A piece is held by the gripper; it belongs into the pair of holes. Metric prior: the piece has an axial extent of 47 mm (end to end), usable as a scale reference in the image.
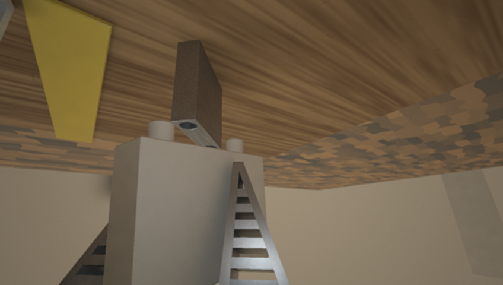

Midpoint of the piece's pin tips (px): (204, 132)
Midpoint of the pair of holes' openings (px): (200, 138)
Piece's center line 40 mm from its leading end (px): (204, 252)
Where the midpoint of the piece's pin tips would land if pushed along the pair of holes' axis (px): (205, 108)

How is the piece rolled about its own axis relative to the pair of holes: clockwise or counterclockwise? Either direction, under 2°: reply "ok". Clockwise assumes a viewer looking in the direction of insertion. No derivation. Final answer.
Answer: Counterclockwise

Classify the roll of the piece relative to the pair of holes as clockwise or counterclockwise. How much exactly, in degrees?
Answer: Counterclockwise, 31°

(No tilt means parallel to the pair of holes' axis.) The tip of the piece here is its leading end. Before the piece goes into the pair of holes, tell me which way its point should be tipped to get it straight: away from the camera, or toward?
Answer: Away

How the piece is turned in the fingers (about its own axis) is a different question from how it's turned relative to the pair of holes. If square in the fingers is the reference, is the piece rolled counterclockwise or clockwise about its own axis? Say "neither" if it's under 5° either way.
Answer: Counterclockwise

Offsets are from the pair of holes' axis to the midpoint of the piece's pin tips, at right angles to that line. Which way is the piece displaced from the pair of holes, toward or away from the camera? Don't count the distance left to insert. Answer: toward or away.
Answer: toward
